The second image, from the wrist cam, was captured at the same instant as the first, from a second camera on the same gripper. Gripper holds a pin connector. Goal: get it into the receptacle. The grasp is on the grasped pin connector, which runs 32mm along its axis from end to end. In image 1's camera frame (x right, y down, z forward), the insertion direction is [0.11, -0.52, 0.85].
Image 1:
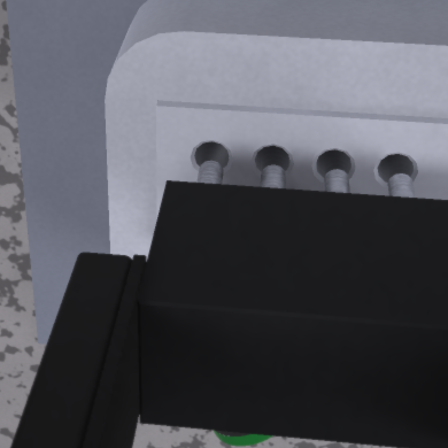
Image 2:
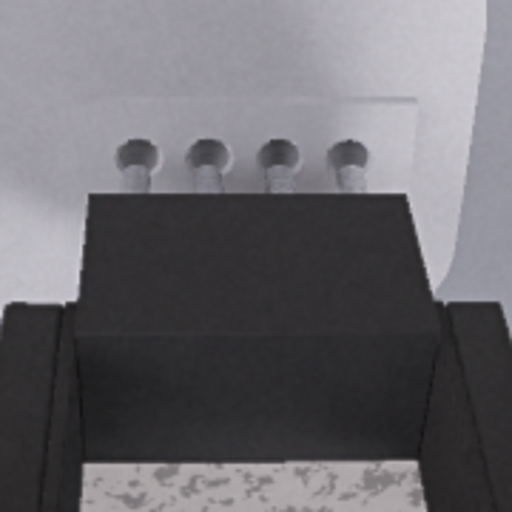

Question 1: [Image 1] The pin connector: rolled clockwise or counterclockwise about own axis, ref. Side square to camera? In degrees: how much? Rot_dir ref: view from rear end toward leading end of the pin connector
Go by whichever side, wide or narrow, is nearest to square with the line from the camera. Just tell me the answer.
4 deg clockwise
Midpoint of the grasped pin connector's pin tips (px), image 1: (302, 203)
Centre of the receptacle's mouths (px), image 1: (300, 190)
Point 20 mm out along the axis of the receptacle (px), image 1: (299, 283)
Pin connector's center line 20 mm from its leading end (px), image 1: (301, 302)
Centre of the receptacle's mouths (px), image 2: (243, 188)
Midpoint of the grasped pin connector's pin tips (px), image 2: (242, 205)
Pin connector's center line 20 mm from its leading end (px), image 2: (250, 318)
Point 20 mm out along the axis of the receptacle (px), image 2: (251, 296)
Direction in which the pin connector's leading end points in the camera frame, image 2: [0.00, -0.57, 0.82]
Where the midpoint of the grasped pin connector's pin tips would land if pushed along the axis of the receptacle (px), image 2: (241, 189)
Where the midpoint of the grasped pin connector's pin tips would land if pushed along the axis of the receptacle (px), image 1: (302, 189)
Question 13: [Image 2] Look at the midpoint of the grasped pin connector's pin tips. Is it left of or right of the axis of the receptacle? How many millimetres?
0.3 mm left
